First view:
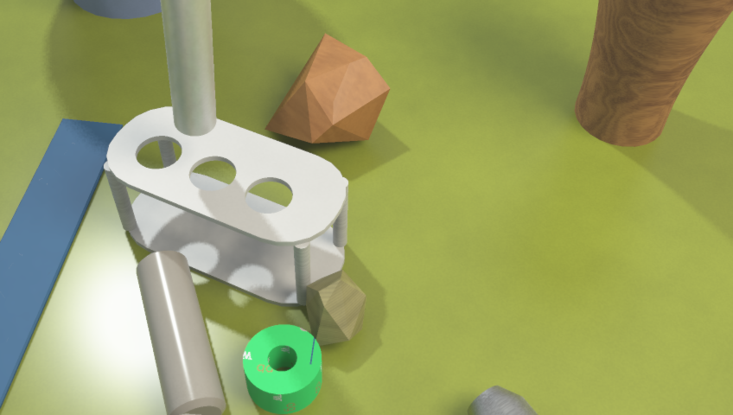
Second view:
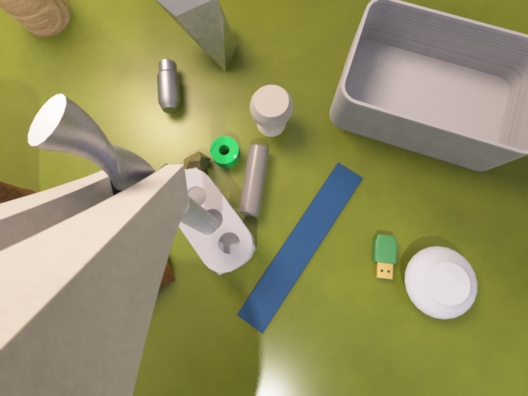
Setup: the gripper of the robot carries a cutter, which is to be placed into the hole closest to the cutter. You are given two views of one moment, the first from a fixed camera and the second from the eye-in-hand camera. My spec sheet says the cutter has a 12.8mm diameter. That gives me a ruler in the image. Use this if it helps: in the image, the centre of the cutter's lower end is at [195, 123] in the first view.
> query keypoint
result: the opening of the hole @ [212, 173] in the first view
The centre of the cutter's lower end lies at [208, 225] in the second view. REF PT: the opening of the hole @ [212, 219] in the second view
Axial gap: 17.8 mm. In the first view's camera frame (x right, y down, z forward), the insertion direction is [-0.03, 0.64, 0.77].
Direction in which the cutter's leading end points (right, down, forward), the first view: [-0.11, 0.60, 0.79]
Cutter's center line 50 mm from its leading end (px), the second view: [182, 208]
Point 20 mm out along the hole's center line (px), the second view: [206, 216]
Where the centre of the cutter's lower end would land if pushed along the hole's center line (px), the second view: [213, 227]
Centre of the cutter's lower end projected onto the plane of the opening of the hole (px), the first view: [202, 163]
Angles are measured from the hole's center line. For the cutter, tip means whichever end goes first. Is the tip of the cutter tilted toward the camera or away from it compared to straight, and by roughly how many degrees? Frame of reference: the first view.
Away from the camera, 3.9°
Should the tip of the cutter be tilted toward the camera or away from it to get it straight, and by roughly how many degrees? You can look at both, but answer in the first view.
Toward the camera, 3.9°
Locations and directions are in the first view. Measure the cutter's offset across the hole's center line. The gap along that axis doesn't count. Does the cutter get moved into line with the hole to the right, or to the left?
right
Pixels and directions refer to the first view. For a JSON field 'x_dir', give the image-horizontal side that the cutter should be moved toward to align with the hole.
right
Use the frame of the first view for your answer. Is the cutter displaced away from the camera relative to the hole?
Yes
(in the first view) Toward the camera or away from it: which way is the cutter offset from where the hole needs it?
Away
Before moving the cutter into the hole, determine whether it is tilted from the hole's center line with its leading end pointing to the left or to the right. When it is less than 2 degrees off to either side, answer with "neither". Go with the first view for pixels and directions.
Left
